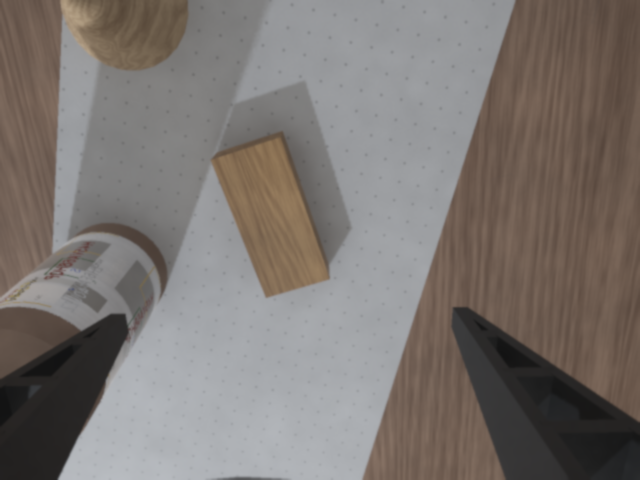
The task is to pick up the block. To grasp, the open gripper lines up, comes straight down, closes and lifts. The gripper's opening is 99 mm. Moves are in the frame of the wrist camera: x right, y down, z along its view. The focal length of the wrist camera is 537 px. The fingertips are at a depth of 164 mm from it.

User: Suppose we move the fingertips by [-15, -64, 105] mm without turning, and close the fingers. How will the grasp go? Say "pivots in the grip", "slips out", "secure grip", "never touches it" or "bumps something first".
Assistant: secure grip

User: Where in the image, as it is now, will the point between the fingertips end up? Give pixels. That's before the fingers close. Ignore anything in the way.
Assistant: [271, 161]

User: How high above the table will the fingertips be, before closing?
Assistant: 10 mm

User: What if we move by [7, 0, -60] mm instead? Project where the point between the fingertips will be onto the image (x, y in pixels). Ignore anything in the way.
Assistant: [309, 366]

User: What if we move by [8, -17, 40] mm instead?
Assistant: [316, 258]
